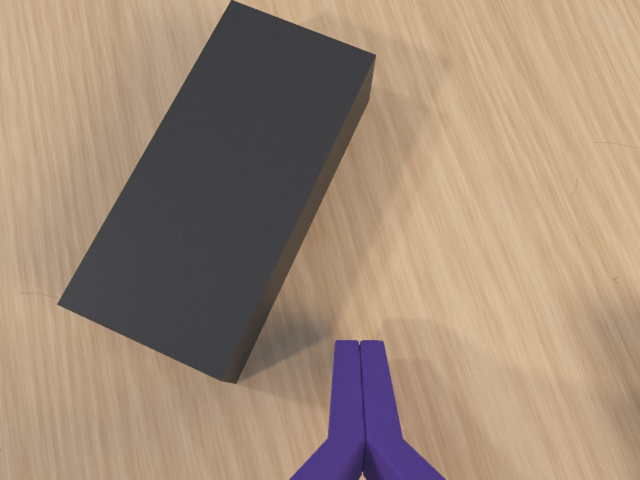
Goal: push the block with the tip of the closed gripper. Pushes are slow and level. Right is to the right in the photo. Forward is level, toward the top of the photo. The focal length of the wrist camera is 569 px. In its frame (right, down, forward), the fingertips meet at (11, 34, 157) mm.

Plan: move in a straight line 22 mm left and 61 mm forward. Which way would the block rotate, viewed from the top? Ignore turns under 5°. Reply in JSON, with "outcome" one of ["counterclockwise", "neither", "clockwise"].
{"outcome": "counterclockwise"}
